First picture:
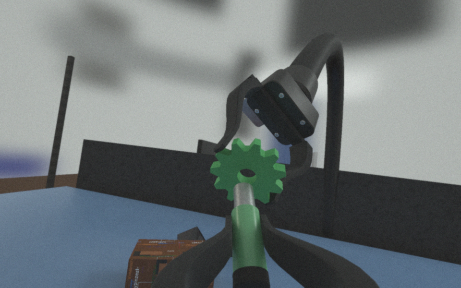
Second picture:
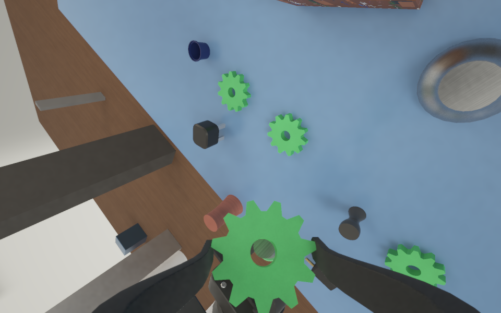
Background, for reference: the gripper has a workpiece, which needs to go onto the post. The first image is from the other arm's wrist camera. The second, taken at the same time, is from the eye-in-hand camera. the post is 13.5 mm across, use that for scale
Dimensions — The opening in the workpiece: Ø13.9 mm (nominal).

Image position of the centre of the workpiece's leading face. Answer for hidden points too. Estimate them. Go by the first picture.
(246, 176)
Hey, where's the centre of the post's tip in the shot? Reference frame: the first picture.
(243, 189)
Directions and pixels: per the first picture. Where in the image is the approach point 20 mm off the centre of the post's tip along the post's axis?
(241, 169)
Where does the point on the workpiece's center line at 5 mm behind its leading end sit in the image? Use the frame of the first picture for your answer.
(247, 172)
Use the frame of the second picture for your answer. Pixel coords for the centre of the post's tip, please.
(264, 246)
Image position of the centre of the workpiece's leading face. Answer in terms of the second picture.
(262, 252)
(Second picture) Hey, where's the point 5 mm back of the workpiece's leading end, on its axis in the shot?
(263, 252)
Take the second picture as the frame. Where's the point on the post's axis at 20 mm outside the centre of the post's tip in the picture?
(257, 244)
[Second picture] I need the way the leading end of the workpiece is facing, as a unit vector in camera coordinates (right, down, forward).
[-0.01, 0.39, 0.92]
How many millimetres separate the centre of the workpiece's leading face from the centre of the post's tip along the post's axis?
10 mm
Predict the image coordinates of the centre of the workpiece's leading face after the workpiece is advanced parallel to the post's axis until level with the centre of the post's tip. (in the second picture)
(265, 252)
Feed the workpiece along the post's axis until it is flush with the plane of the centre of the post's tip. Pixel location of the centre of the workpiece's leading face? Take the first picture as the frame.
(247, 187)
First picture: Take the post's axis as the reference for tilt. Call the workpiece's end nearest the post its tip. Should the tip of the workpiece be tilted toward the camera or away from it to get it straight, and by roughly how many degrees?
Away from the camera, 11°
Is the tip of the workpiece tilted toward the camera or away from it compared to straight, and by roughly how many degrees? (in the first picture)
Toward the camera, 11°
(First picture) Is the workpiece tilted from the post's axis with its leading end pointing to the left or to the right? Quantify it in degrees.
left, 11°
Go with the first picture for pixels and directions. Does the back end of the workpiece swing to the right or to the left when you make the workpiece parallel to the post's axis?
left
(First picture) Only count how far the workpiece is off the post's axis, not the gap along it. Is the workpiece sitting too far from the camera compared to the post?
No
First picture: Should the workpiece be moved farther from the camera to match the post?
Yes
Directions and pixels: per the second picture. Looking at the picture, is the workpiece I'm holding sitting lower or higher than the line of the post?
lower
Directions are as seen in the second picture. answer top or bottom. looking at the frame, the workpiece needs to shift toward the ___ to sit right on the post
top
